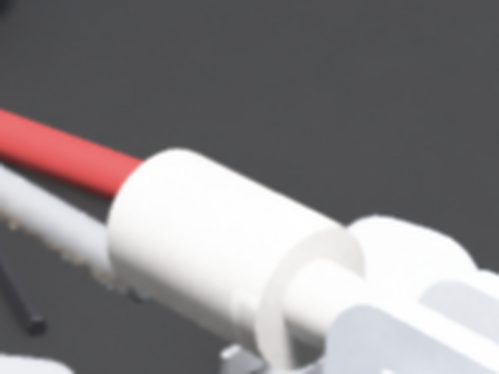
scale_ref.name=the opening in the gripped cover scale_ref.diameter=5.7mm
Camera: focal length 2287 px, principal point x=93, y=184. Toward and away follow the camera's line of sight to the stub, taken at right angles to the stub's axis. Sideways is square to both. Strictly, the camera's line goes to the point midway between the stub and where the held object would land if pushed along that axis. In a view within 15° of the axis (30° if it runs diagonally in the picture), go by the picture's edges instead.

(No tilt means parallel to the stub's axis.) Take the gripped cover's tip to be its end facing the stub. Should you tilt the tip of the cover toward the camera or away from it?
away

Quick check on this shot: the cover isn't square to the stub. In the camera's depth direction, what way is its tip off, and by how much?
Toward the camera, 2°

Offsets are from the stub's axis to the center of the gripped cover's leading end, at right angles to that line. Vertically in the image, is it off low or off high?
High

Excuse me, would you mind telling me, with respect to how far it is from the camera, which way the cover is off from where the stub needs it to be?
Too near the camera
